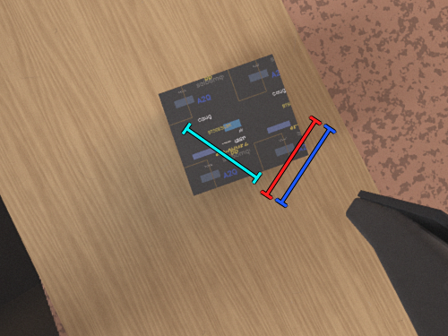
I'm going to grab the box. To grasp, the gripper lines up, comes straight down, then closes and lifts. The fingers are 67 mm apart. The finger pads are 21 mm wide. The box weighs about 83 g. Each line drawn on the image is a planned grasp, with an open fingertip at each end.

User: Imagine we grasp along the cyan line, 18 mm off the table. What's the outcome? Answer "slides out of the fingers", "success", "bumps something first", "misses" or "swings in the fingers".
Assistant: bumps something first
